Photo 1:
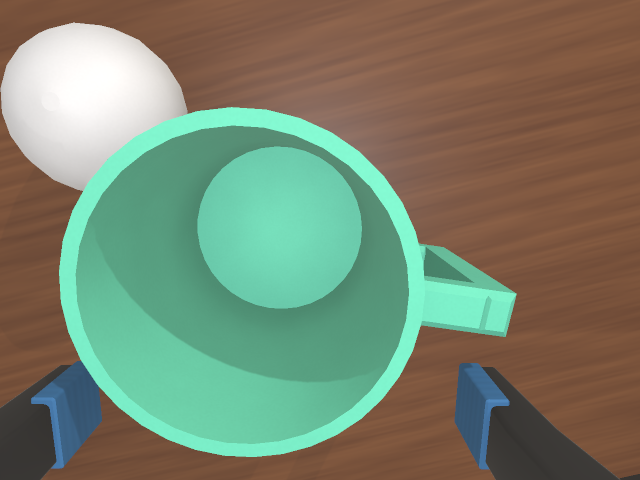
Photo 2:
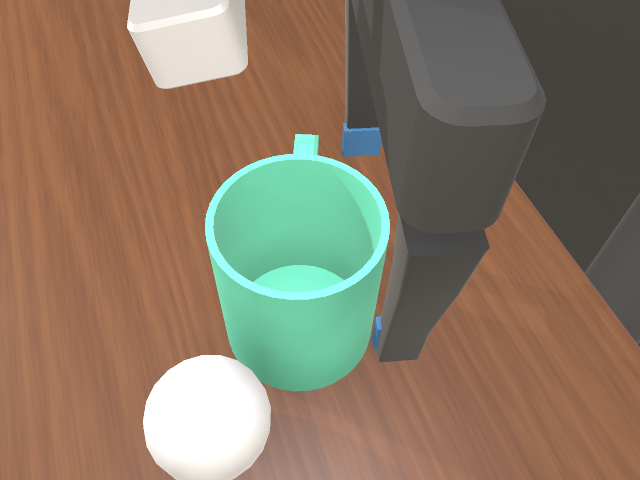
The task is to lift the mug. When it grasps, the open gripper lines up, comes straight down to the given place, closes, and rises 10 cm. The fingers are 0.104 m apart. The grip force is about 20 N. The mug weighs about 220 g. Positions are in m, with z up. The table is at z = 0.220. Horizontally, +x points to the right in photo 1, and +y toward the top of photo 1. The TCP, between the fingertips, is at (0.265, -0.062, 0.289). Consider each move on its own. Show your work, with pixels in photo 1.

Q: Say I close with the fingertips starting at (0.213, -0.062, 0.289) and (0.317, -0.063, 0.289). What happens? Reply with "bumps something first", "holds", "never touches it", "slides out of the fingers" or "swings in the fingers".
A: Open fingertips: (100, 391) and (456, 392)
Their height above the table: 0.069 m
Way in: clear.
The fingers overlap it by 0.023 m from their tips.
They meet a corner or a slope.
That's too steep for friction to hold.
Answer: slides out of the fingers

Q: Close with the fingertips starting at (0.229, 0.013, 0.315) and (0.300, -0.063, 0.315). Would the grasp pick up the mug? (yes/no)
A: Open fingertips: (68, 110) and (422, 456)
Their height above the table: 0.095 m
Way in: clear.
Between the pads: nothing. They close 0.003 m short of it.
Answer: no

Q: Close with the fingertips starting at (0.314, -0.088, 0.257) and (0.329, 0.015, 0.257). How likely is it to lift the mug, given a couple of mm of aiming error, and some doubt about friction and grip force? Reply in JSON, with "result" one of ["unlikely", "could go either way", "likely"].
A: Open fingertips: (414, 403) and (471, 127)
Their height above the table: 0.037 m
Way in: clear.
The fingers overlap it by 0.043 m from their tips.
Width at the pads: 0.011 m
Once gripped, the pads press on it head-on.
Weight: about 220 g
Center of mass: (288, 250), 0.055 m horizontally from the middle of where it's gripped
The pads can hold that.
Answer: {"result": "likely"}
